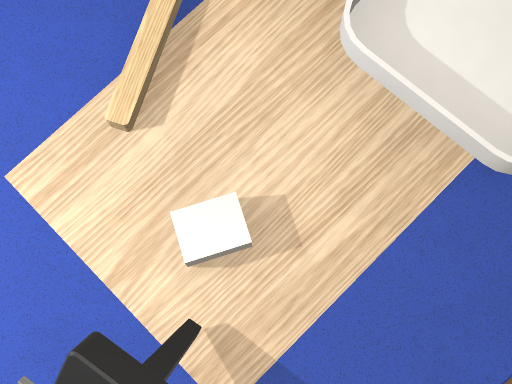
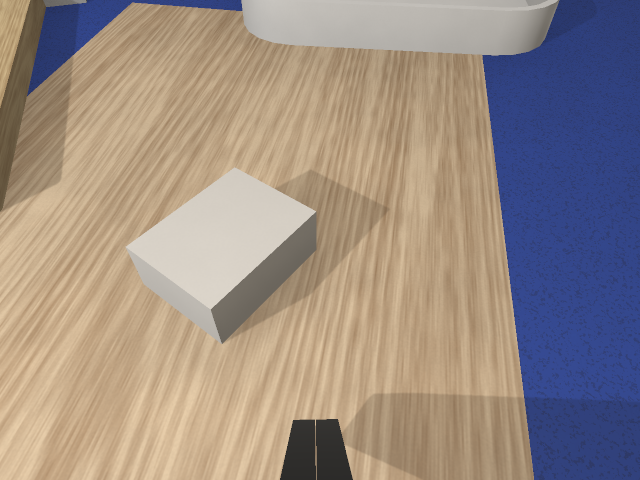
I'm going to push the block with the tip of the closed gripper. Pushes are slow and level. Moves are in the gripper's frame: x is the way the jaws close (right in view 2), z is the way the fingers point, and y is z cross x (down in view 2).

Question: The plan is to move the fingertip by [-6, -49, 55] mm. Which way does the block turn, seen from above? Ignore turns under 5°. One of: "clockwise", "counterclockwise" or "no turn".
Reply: counterclockwise
